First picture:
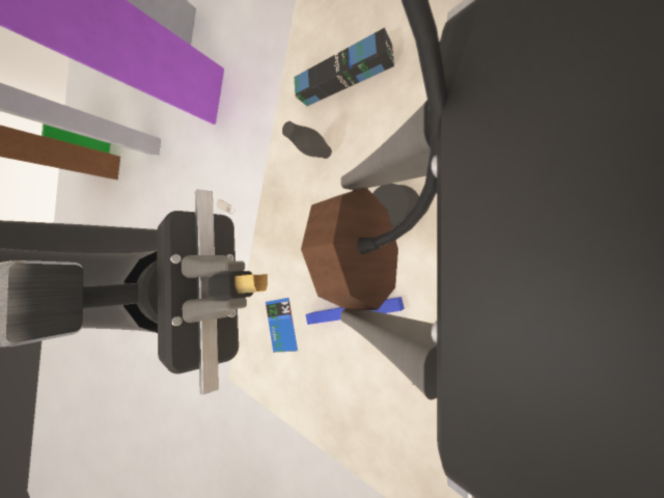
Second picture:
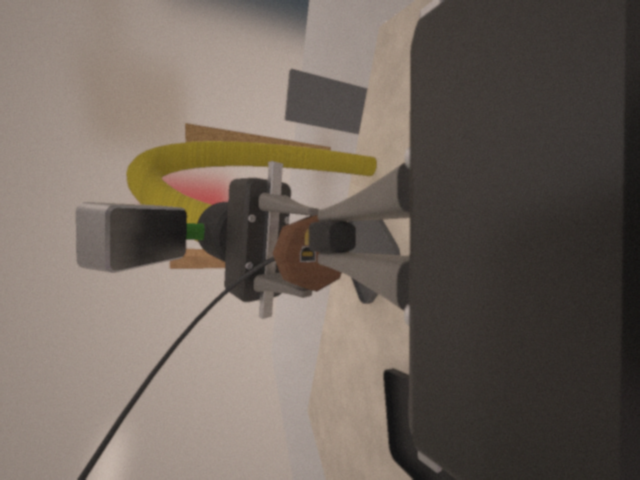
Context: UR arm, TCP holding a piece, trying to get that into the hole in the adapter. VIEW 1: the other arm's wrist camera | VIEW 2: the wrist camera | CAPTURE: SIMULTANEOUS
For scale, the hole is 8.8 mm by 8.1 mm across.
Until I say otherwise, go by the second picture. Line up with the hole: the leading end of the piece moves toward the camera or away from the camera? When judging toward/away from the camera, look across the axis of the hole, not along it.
away
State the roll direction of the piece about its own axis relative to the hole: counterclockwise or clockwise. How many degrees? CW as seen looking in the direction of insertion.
0°
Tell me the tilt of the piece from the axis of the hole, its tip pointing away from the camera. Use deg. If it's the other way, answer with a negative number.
5
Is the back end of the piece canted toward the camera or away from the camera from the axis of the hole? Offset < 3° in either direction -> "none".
toward
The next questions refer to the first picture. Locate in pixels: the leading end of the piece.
(261,282)
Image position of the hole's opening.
(326,251)
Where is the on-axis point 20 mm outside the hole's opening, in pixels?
(291,257)
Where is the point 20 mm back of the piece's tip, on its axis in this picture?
(231,285)
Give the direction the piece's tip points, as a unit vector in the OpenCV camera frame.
[0.83, -0.12, -0.54]
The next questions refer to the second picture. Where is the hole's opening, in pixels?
(307,254)
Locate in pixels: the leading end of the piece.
(313,236)
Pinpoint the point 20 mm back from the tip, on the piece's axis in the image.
(331,236)
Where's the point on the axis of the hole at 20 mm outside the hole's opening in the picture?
(324,256)
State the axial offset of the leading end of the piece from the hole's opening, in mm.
28 mm
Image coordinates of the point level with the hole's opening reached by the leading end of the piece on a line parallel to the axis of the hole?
(291,236)
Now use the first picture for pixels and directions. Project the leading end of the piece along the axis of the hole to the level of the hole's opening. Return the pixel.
(310,278)
